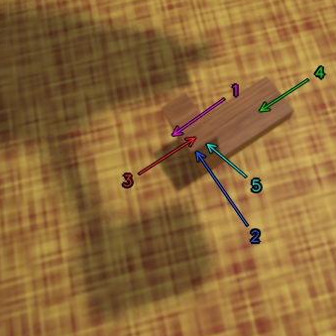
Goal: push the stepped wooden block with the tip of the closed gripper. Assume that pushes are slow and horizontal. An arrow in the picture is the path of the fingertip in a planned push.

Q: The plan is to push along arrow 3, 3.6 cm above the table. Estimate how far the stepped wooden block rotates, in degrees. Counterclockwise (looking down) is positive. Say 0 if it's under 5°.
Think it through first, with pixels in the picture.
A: The push goes from (139, 173) to (194, 138).
In the picture, it goes mostly right.
The center of mass is at (220, 129). Projected to the push's height, it's at (218, 118).
The push's line passes through the center of mass.
Pushing right, through the center of mass, slides it with almost no turn.
Answer: 0
